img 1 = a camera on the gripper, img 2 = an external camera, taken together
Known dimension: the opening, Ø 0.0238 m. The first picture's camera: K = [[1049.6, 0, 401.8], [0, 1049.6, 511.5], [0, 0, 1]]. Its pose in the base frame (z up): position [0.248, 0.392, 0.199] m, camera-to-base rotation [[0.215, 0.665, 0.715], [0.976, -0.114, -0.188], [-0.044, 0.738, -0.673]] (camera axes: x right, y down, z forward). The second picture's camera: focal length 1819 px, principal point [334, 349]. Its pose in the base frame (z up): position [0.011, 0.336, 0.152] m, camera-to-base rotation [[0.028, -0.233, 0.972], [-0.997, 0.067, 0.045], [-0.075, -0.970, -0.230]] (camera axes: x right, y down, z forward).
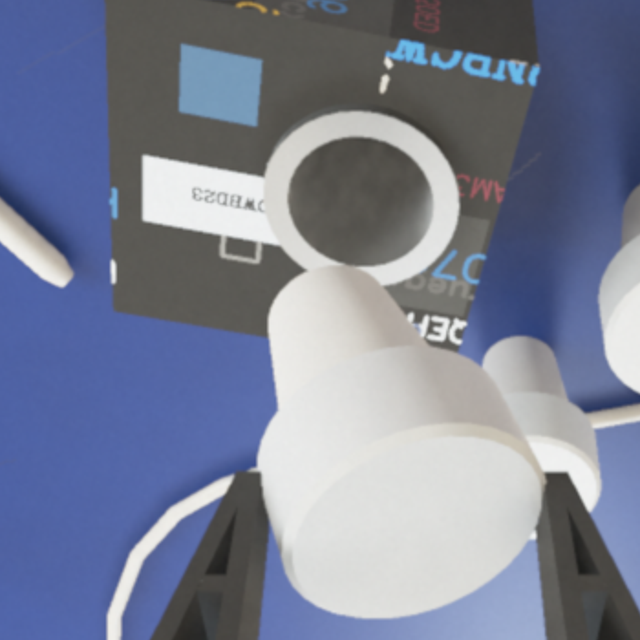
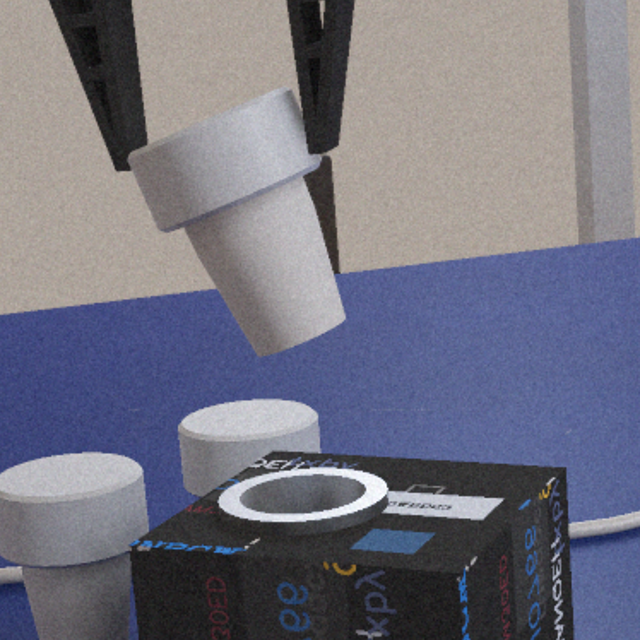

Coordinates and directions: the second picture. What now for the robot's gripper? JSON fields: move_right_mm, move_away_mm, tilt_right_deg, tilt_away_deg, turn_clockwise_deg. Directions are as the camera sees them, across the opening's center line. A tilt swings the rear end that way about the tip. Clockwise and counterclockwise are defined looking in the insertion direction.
{"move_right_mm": -2.2, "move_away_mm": 0.9, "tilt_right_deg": 19, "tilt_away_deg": -5, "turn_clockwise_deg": 0}
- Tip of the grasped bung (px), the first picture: [329, 318]
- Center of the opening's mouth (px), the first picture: [360, 205]
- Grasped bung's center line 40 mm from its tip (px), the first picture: [412, 517]
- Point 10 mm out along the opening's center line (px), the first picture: [356, 240]
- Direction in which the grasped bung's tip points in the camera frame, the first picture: [-0.29, -0.71, 0.65]
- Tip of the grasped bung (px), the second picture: [301, 336]
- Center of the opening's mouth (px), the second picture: [302, 493]
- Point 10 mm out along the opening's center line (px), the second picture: [298, 442]
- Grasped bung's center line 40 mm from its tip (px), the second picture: [213, 133]
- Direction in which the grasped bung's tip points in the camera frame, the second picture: [0.39, 0.91, 0.14]
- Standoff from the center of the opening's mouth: 30.2 mm
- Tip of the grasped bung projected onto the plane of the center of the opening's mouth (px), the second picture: [314, 494]
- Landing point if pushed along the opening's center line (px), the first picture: [346, 203]
